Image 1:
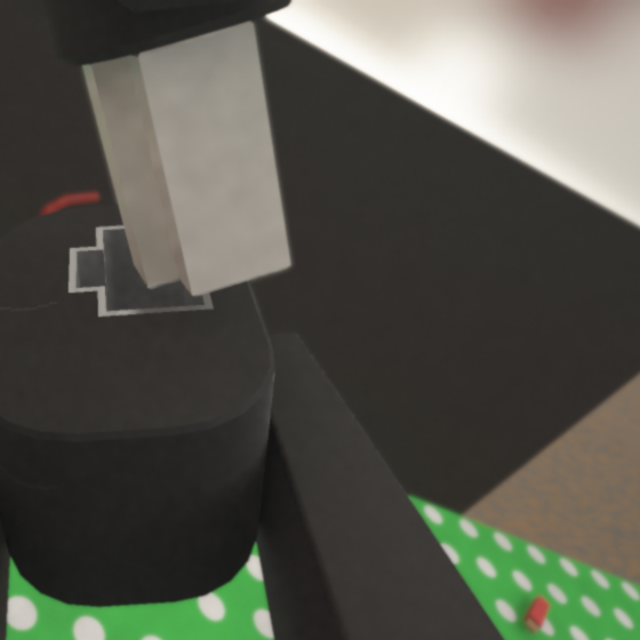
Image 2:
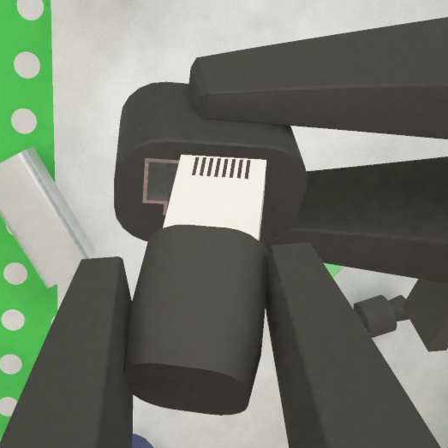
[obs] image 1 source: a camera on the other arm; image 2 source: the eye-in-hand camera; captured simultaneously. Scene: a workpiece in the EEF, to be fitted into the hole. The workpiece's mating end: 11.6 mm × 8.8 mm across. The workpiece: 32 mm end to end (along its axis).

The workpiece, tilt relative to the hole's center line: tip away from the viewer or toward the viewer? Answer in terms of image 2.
Toward
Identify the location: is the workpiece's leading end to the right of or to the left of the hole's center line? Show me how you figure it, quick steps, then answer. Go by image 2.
Tip at (223, 173), hole at (187, 183)
Gap along the axis ≈ 3.1 mm
Pushed straight in, it lands at (221, 160)
Its miss has a component of 36.3 px to the right
Scale that way ≈ 6.8 px/mm
Offset = 36.3 / 6.8 = 5.3 mm
=> Right
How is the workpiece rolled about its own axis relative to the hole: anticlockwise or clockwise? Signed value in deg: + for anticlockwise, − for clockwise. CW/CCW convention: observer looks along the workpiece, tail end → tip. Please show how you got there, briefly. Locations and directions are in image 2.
Across its tip, its midline runs from (183, 170) to (265, 176)
Matched to the hole, that would run from (183, 165) to (264, 180)
So it's rolled about 9° anticlockwise
=> 9
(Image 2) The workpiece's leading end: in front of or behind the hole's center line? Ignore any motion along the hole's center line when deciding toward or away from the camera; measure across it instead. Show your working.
Image 2: tip at (223, 173), hole at (187, 183)
Image 1: tip at (215, 256), hole at (149, 264)
Let g be the gap along the axis, d the offset away from image 2's camera, and s the offset to the right in image 2
s ≈ 5.3 mm
In image 2 it looks -1.1 mm out along the axis: 0.6 g + 0.8 d - 0.05 s = -1.1
In image 1 it looks 0.4 mm out along the axis: 0.85 g - 0.14 d - 0.51 s = 0.4
Solving: g = 3.1 mm, d = -3.4 mm
=> In front
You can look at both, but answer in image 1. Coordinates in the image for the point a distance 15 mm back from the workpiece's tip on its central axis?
(169, 33)
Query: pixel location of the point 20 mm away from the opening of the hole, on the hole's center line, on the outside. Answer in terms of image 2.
(194, 282)
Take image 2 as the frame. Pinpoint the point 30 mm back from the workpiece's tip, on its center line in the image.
(189, 373)
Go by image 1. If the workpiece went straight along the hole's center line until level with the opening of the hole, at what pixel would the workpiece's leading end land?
(214, 292)
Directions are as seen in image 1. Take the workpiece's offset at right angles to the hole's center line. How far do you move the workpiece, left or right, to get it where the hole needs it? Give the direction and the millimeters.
4.9 mm left
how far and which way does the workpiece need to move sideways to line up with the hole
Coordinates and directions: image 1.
4.9 mm left
